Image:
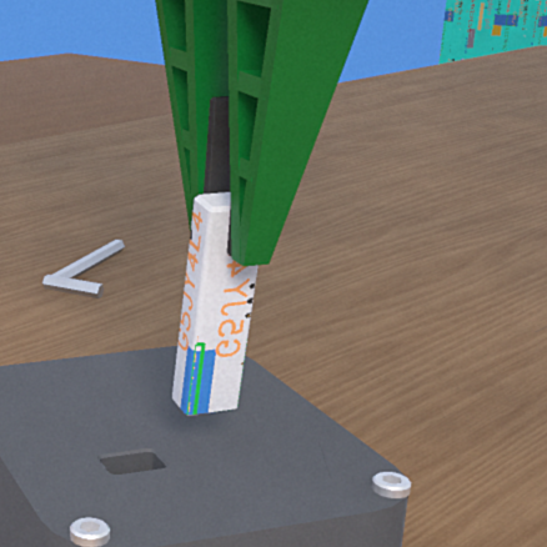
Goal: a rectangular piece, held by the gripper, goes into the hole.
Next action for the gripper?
Tilt the rectangular piece's top 3° left and 7° farther from the camera, pivoting on its tip. Move the rectangular piece 11.5 mm left and 4.7 mm closer to the camera. Then slide it straight in.
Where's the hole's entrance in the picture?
(133, 461)
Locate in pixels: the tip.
(204, 405)
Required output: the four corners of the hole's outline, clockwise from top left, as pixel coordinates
(98, 456), (152, 448), (168, 466), (112, 474)
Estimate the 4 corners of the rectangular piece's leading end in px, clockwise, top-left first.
(174, 400), (220, 394), (233, 410), (187, 416)
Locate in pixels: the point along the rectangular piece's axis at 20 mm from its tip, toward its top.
(217, 300)
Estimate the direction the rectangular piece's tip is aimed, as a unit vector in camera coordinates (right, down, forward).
[-0.02, 0.89, 0.45]
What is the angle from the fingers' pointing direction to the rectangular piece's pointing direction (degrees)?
6
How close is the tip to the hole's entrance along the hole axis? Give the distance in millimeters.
9.2 mm
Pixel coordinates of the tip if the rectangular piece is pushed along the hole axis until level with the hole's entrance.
(201, 453)
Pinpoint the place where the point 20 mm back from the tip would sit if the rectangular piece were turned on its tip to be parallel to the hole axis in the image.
(210, 294)
